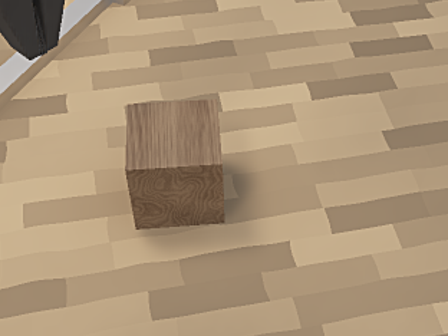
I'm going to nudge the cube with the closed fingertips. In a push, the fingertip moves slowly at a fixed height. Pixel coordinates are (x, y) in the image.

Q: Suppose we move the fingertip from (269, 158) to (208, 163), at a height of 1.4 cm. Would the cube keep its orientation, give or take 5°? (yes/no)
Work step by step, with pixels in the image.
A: In the image, it goes mostly left.
The center of mass is at (176, 164). Projected to the push's height, it's at (178, 179).
The push's line passes above the center of mass.
Pushing left, above the center of mass, turns it counterclockwise.
Answer: no
